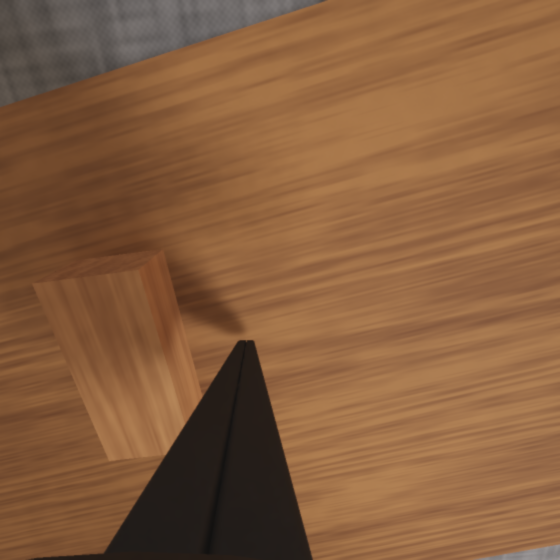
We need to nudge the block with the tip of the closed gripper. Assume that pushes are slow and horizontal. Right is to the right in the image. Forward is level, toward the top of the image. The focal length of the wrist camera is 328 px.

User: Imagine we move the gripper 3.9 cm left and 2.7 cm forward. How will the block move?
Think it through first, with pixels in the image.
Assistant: The push goes from (246, 344) to (118, 270).
In the image, it goes mostly left.
The center of mass is at (135, 357). Projected to the push's height, it's at (141, 348).
The push's line passes above the center of mass.
Pushing left, above the center of mass, turns it counterclockwise.
Answer: It slides, and turns counterclockwise by about 25° (seen from above).
